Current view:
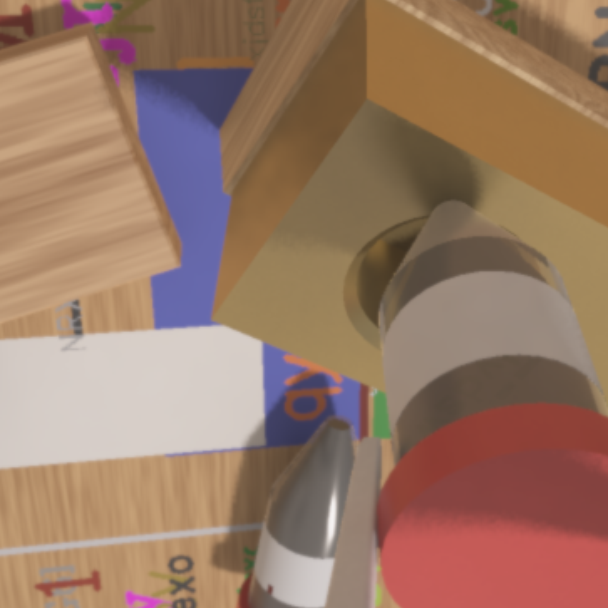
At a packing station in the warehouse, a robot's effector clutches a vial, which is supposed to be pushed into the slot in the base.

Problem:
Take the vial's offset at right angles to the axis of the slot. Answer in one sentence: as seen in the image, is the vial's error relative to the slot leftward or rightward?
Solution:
Its error is rightward.
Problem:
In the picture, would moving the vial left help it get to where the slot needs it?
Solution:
Yes
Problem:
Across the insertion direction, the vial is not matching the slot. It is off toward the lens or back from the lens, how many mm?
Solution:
Toward the lens, 14.6 mm.
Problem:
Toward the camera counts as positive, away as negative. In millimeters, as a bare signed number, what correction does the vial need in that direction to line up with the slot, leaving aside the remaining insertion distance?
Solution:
-14.6
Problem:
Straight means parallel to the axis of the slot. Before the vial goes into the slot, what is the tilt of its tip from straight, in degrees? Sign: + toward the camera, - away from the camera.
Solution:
-2°
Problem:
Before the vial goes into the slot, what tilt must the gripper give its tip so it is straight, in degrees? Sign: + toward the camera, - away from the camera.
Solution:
+2°
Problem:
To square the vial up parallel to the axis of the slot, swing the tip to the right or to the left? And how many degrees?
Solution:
right, 4 deg
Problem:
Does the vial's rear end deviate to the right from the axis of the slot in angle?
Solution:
yes
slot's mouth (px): [442, 293]
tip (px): [451, 217]
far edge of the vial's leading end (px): [453, 234]
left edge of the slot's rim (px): [357, 302]
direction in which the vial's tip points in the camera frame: [-0.10, -0.57, 0.81]
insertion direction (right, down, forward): [-0.05, -0.61, 0.79]
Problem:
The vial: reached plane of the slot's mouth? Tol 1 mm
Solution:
yes
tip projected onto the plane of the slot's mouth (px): [451, 216]
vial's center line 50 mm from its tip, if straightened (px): [484, 499]
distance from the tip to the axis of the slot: 14.8 mm
